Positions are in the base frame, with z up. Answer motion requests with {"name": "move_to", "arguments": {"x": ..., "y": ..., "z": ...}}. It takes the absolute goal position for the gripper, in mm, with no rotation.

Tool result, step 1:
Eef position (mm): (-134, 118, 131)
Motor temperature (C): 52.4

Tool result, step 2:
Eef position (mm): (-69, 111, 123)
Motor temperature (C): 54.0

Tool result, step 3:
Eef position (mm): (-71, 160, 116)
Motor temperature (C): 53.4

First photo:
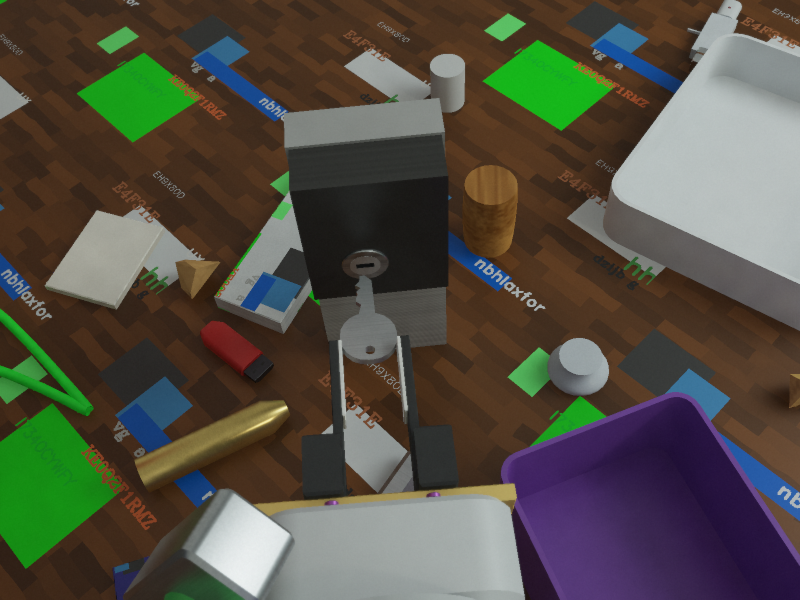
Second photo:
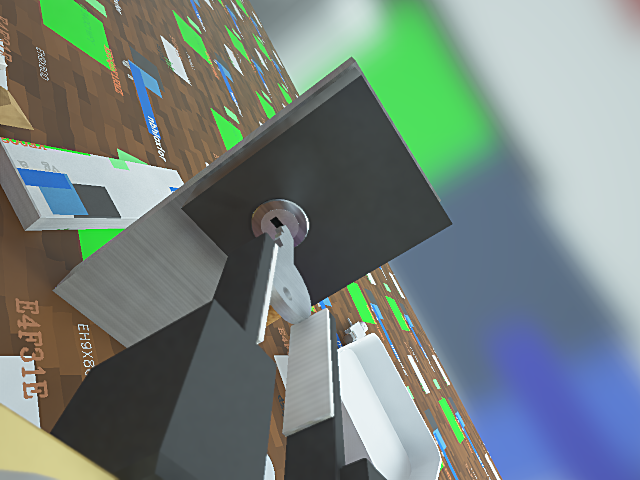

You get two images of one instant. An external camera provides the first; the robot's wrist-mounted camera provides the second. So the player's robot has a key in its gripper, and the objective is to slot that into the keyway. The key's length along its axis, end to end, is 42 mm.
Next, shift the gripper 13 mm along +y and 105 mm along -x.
{"name": "move_to", "arguments": {"x": -176, "y": 173, "z": 116}}
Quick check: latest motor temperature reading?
53.4 C
